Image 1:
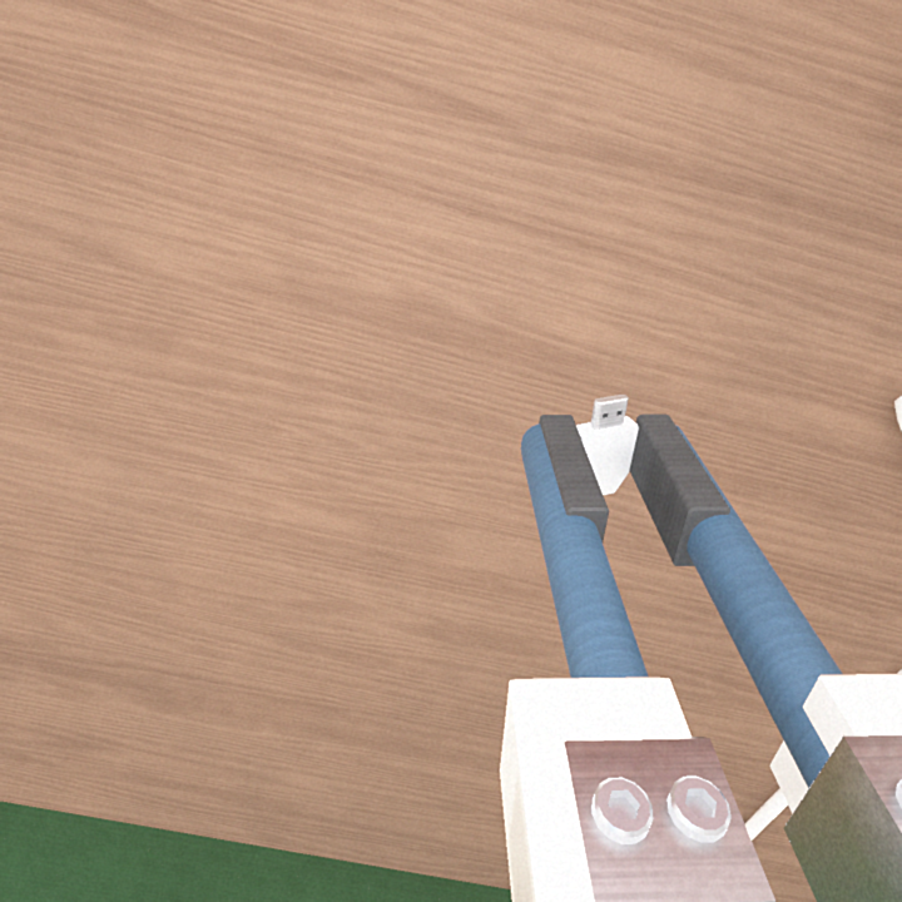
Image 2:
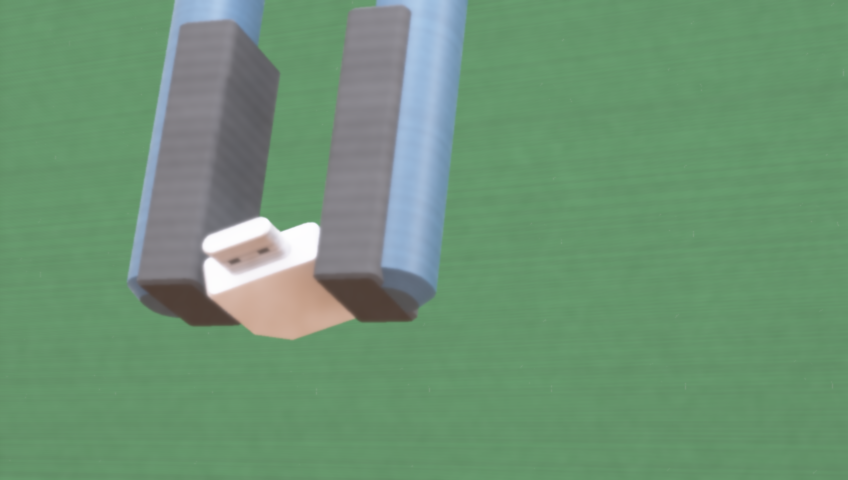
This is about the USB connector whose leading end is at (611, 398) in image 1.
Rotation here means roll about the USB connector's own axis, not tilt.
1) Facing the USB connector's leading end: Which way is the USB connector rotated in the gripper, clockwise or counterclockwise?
Counterclockwise

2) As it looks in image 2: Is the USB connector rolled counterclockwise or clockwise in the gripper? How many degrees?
Counterclockwise, 18°
